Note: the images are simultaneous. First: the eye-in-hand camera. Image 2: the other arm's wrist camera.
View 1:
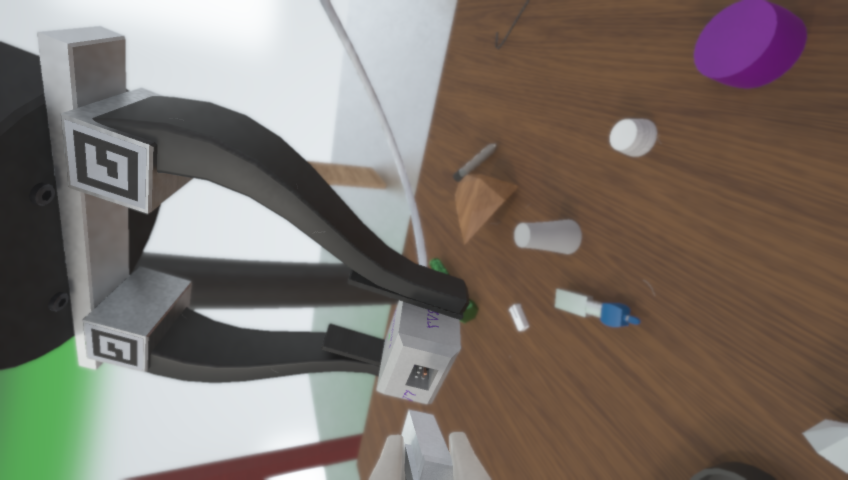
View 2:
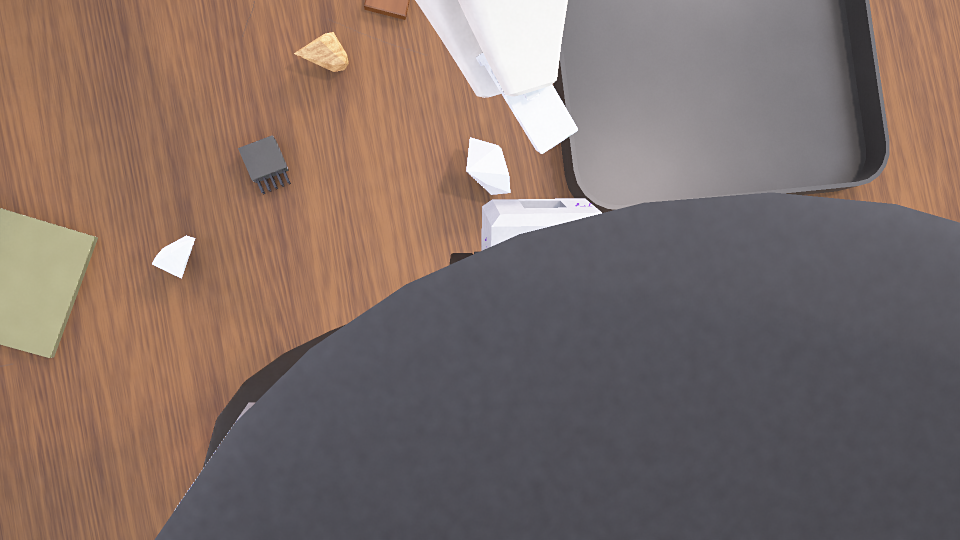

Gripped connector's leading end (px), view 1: (415, 429)
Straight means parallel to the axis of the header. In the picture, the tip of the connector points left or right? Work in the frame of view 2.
right
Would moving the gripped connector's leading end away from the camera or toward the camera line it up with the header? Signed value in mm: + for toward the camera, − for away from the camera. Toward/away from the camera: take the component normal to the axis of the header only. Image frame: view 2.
0.6
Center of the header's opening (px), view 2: (542, 204)
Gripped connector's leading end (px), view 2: (557, 141)
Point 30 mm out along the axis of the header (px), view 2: (549, 58)
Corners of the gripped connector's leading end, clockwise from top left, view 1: (408, 408), (433, 414), (423, 449), (398, 444)
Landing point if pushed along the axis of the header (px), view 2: (553, 203)
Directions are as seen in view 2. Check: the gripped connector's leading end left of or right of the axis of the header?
Right
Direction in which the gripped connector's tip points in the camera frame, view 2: [0.54, 0.79, 0.29]
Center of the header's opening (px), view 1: (421, 377)
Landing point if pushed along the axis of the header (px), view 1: (419, 383)
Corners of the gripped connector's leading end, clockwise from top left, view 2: (536, 151), (572, 127), (578, 130), (541, 154)
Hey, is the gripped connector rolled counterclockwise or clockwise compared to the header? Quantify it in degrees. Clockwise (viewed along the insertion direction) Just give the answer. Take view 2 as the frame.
Clockwise, 1°
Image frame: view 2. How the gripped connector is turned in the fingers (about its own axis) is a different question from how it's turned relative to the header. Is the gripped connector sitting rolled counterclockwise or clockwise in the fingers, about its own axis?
Clockwise
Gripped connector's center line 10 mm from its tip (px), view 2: (532, 99)
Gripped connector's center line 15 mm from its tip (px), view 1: (426, 464)
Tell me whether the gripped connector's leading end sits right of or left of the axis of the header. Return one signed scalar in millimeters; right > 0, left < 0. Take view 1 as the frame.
-0.6
